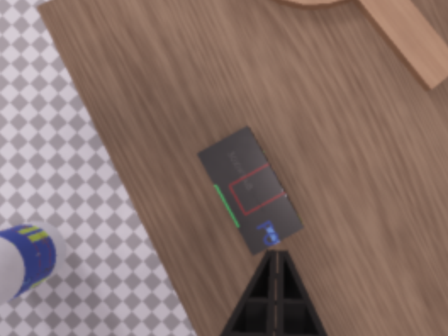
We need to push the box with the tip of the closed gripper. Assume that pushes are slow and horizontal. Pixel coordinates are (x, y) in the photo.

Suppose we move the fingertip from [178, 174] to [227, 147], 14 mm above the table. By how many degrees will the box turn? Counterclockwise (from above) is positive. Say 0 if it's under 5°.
-26
